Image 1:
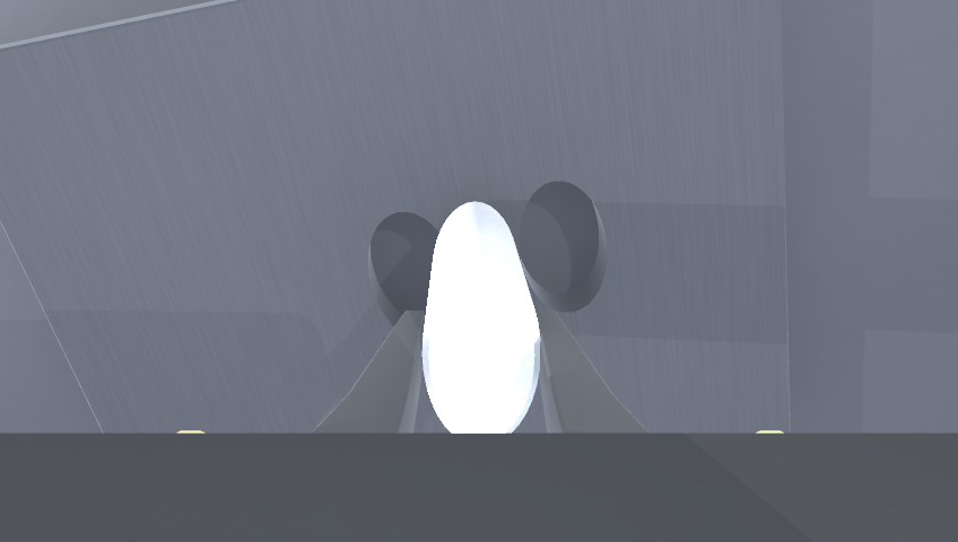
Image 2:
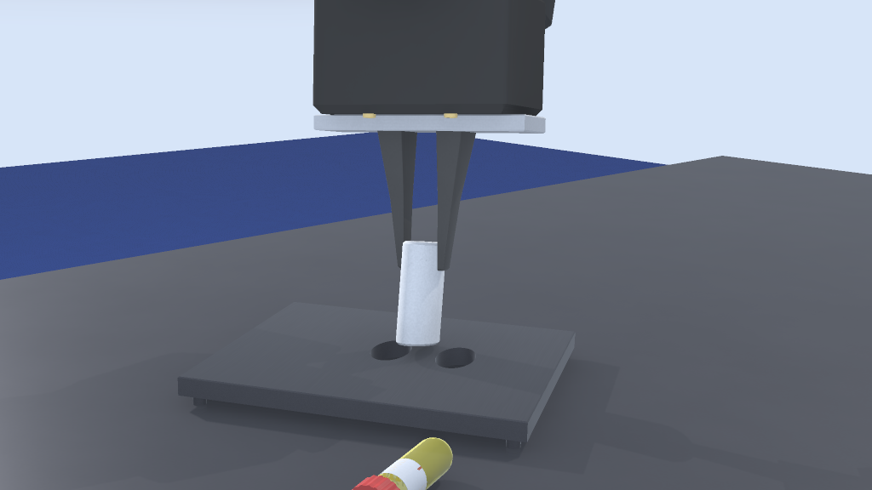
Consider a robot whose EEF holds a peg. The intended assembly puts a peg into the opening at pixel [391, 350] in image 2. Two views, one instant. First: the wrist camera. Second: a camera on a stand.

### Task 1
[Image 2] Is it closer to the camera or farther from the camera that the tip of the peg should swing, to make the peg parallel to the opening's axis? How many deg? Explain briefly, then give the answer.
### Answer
Tip at (417, 343)
30 mm back along its center line: (423, 265)
If it were straight, that would be at (419, 267)
The difference has a component of 3.6 px farther from the camera
At about 0.64 px/mm, that's 3.6 / 0.64 = 5.6 mm
Its back end leans asin(5.6 / 30) = 11° that way, so its tip points closer to the camera
So: 11° farther

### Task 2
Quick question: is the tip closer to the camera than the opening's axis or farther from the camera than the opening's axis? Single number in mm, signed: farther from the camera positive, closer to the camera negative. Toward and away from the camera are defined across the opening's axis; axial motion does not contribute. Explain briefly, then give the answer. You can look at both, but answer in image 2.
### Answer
Image 2: tip at (417, 343), opening at (391, 350)
Image 1: tip at (475, 273), opening at (414, 278)
Let g be the gap along the axis, d the offset away from image 2's camera, and s the offset to the right in image 2
s ≈ 10.3 mm
In image 2 it looks 2.8 mm out along the axis: 0.95 g + 0.32 d = 2.8
In image 1 it looks -1.0 mm out along the axis: 0.44 g - 0.77 d - 0.45 s = -1.0
Solving: g = 3.8 mm, d = -2.5 mm
So: -2.5

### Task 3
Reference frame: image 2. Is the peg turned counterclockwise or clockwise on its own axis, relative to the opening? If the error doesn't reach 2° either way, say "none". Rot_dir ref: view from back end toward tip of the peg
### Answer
clockwise

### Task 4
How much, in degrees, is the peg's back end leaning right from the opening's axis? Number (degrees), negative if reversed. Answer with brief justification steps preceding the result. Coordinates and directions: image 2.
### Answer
Tip at (417, 343)
30 mm back along its center line: (423, 265)
If it were straight, that would be at (419, 267)
The difference has a component of 4.2 px right
At about 2.62 px/mm, that's 4.2 / 2.62 = 1.6 mm
Its back end leans asin(1.6 / 30) = 3° that way, so its tip points left
So: 3

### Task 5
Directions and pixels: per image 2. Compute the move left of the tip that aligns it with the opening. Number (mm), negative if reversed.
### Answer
10.3

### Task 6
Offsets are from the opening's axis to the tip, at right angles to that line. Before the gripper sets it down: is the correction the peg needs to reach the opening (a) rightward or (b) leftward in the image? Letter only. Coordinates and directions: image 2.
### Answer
b
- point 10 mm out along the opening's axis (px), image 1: (413, 306)
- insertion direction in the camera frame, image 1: [-0.07, -0.43, 0.90]
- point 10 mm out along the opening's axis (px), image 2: (391, 325)
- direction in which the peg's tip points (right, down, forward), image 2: [-0.07, 1.00, 0.03]
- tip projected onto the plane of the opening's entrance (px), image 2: (417, 352)
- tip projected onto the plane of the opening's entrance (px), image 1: (473, 263)
